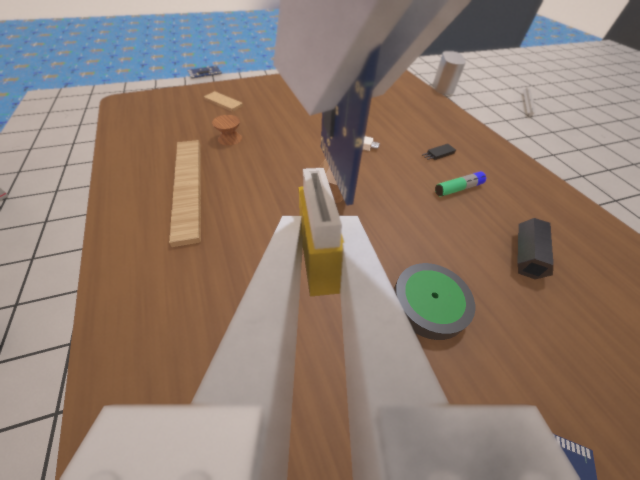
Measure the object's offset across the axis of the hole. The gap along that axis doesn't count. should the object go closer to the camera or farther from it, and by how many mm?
closer to the camera, 0.8 mm

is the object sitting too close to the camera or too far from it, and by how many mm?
too far from the camera, 0.8 mm

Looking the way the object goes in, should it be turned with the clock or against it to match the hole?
With it

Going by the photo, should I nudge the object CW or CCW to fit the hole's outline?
Nudge it 7° CW.

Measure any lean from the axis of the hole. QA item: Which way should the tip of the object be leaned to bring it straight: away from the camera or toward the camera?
The tip should be leaned 10° toward the camera.

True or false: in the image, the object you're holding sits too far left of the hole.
False

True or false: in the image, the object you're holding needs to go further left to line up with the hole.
True

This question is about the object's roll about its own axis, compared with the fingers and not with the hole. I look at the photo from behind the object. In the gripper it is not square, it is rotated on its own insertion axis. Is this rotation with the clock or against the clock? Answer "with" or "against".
with

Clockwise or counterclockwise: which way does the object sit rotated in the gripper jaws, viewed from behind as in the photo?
Clockwise
